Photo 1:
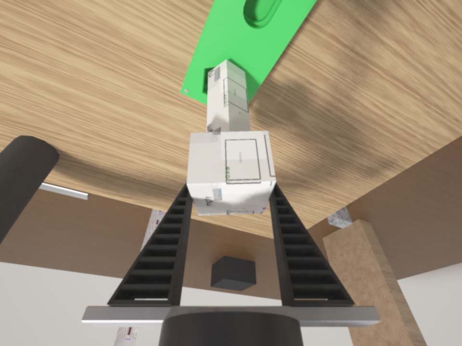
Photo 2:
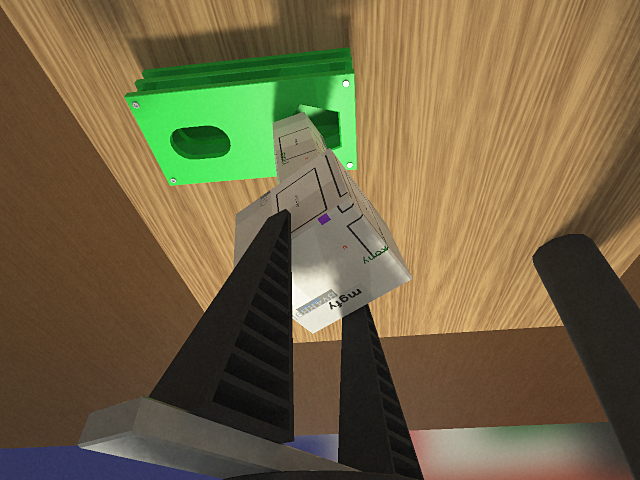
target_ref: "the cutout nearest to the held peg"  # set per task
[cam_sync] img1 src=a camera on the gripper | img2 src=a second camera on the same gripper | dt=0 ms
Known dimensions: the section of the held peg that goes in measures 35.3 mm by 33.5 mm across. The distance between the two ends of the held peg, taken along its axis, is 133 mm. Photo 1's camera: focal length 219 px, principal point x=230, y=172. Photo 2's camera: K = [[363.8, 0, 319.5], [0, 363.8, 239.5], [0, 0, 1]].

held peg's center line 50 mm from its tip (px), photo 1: x=228, y=113
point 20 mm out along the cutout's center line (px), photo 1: x=219, y=94
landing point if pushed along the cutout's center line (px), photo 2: x=295, y=133
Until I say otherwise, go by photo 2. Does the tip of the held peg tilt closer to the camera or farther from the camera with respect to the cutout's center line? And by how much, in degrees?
farther, 9°
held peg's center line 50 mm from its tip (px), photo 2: x=304, y=174
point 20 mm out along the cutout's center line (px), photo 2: x=313, y=149
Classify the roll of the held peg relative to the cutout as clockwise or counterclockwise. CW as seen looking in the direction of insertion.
counterclockwise
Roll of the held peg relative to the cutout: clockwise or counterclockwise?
counterclockwise
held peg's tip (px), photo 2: x=295, y=138
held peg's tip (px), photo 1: x=226, y=77
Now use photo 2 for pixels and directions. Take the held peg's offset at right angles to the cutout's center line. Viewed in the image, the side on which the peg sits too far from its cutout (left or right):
Left
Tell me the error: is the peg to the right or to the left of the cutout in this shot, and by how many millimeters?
To the left, 12.2 millimeters
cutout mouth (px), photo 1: x=220, y=84
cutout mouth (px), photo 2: x=313, y=132
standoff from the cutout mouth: 6.2 mm
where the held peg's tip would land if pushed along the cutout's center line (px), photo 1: x=226, y=74
